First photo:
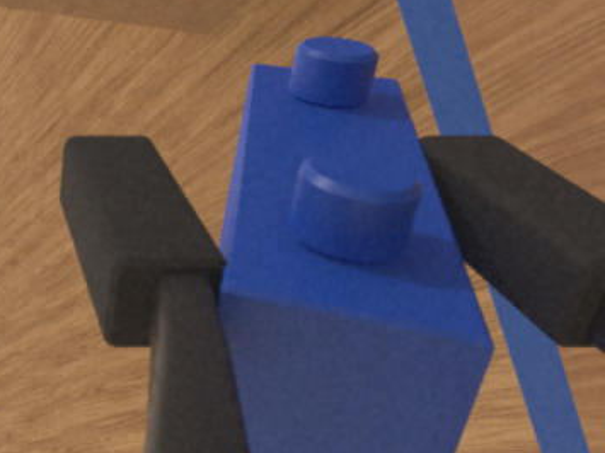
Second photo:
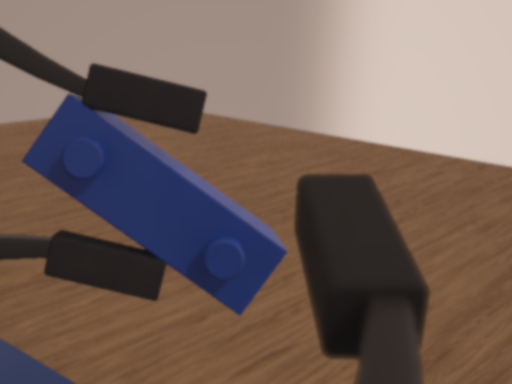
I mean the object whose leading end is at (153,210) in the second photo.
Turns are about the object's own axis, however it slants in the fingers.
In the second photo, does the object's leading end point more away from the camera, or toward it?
toward
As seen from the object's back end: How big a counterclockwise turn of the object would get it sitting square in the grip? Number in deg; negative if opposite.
-22
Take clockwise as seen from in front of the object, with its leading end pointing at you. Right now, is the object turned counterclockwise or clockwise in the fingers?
clockwise
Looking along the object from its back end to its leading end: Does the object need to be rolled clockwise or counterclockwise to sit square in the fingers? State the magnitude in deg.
22° clockwise
